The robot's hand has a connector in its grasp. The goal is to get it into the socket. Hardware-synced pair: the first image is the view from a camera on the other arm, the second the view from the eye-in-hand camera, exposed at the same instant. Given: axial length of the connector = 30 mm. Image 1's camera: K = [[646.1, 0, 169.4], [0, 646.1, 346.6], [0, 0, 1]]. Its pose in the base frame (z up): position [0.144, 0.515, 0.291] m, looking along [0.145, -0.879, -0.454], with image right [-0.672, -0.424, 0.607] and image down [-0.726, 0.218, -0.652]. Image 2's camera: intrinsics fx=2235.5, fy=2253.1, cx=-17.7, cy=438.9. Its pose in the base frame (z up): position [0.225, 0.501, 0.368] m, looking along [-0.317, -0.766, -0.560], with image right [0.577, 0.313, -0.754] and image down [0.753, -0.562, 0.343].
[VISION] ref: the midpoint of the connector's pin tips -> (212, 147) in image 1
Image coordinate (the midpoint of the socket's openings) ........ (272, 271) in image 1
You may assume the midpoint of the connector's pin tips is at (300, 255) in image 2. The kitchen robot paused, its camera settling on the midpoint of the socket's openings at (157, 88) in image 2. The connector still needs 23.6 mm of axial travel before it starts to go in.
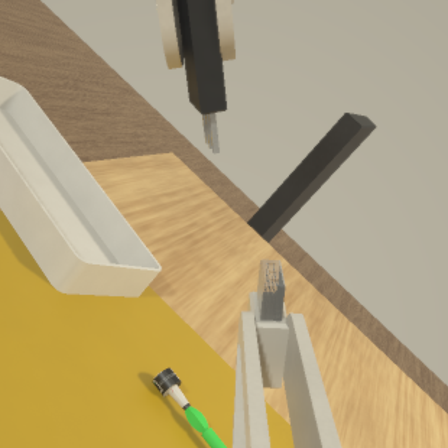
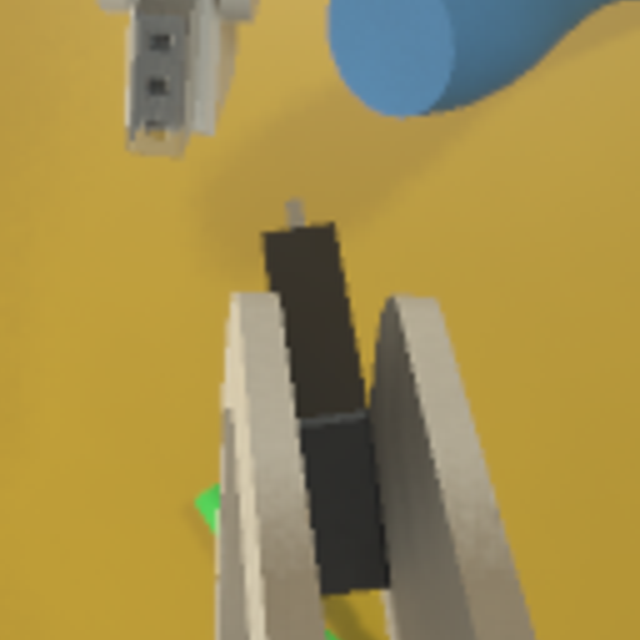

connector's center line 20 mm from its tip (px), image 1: (198, 25)
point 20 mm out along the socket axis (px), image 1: (283, 171)
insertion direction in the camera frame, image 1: [-0.01, 0.84, 0.55]
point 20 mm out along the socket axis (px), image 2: (113, 199)
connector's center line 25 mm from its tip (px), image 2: (332, 461)
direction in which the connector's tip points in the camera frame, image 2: [0.05, -0.52, 0.85]
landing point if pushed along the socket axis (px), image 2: (330, 116)
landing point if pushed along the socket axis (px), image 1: (206, 266)
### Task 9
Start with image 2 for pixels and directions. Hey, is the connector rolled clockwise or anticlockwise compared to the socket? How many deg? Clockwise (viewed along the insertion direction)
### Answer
anticlockwise, 11 degrees
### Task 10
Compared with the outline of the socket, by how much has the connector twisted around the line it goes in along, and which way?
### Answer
Anticlockwise, 11°.
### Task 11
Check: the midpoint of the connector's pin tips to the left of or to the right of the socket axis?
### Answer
right
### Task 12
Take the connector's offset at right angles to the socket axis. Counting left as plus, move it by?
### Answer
13 mm
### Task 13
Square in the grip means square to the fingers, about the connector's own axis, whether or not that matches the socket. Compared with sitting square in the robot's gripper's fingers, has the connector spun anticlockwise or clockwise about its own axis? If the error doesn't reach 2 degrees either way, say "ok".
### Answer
anticlockwise
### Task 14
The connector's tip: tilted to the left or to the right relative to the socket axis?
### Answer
left
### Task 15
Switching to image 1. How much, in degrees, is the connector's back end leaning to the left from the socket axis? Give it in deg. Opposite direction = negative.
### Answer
9
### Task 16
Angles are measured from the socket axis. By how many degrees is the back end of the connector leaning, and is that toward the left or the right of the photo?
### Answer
9°, toward the left.
